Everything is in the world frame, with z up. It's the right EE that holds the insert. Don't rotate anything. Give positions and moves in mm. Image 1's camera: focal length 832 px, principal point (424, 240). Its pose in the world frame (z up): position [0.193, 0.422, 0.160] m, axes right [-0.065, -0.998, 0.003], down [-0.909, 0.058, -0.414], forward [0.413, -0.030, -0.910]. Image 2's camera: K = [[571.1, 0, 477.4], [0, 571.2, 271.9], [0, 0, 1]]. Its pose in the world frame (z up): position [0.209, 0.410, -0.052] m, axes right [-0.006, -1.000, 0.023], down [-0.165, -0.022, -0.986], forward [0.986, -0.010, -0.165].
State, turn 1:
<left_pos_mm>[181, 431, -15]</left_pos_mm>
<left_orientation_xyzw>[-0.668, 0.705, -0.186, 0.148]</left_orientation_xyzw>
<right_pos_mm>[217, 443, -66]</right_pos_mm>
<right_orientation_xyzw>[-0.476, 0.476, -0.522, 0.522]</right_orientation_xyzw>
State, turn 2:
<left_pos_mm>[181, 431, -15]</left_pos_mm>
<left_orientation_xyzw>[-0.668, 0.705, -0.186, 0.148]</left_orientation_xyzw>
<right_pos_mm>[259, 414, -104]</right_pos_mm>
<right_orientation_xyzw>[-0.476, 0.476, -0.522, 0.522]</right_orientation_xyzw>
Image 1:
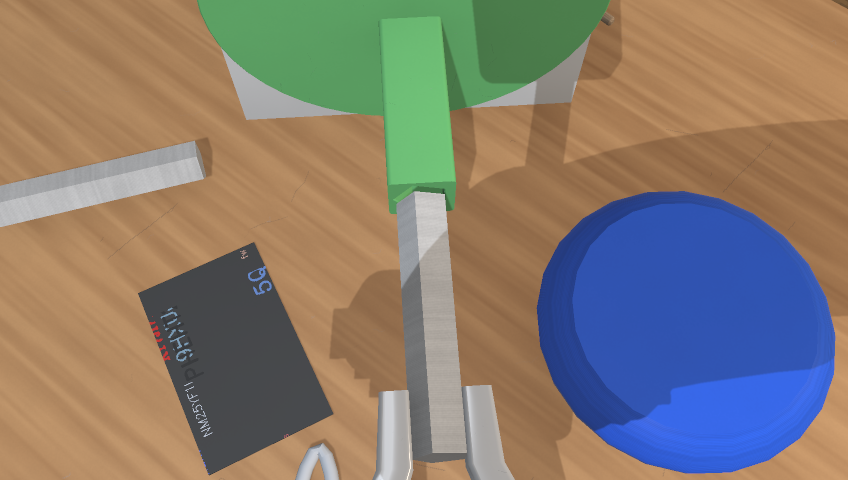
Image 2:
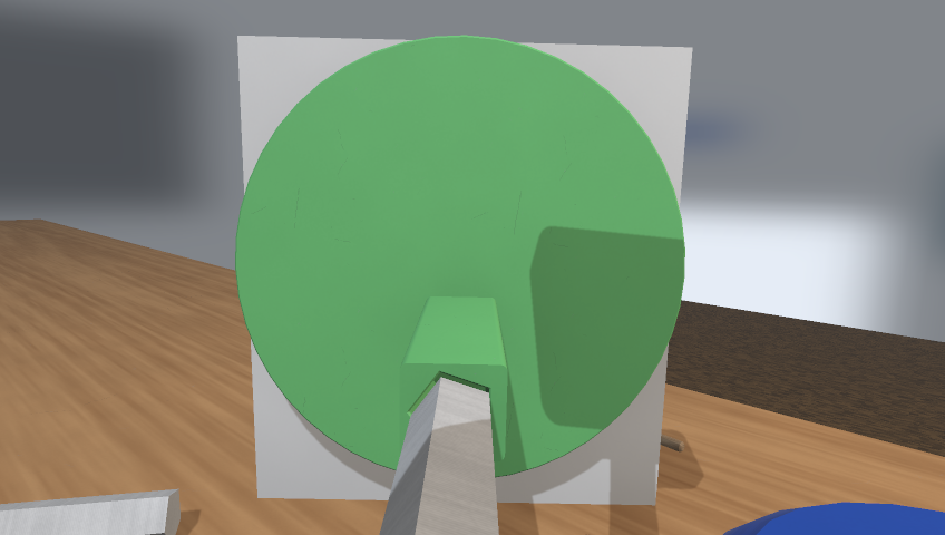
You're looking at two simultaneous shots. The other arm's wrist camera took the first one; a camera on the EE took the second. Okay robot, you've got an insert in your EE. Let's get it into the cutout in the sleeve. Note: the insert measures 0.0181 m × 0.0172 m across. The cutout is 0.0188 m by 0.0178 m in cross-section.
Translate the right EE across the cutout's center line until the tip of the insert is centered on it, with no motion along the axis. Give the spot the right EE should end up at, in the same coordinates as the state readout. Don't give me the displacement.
[259, 414, -104]
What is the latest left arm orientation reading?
[-0.668, 0.705, -0.186, 0.148]
